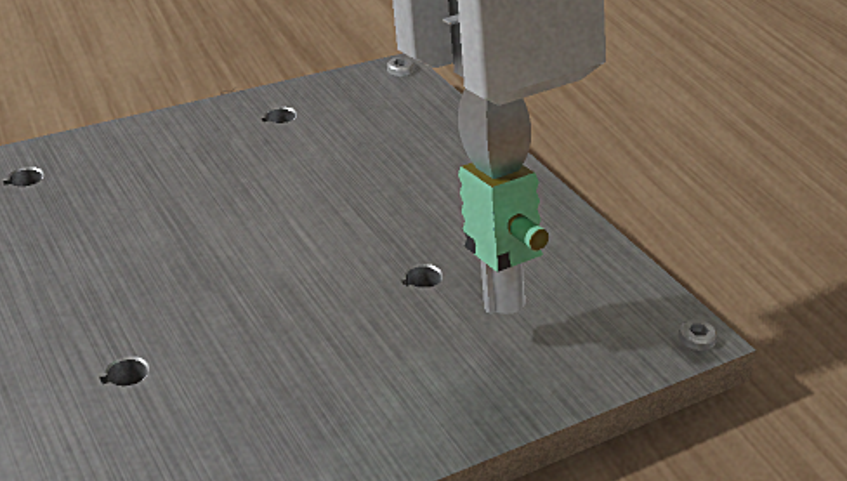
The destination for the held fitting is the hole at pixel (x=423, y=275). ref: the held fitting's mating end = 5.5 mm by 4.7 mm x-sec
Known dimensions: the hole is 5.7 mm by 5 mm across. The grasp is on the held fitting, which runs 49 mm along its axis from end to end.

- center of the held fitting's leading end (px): (507, 304)
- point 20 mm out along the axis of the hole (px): (428, 156)
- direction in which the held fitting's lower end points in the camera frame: [0.08, 0.92, 0.38]
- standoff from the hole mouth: 5.6 mm
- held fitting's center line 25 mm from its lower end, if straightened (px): (520, 142)
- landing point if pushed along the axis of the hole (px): (504, 337)
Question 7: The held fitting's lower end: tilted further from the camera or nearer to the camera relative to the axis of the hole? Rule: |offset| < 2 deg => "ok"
nearer
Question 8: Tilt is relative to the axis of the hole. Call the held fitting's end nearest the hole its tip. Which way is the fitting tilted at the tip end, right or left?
Right
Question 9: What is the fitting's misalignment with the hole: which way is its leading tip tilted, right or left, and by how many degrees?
Right, 7 degrees
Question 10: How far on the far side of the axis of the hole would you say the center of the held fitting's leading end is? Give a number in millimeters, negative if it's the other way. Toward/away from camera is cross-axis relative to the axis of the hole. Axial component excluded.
-12.2
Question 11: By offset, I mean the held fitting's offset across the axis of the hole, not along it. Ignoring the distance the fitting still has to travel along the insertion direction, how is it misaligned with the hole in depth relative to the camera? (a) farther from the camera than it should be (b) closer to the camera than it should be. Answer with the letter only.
b
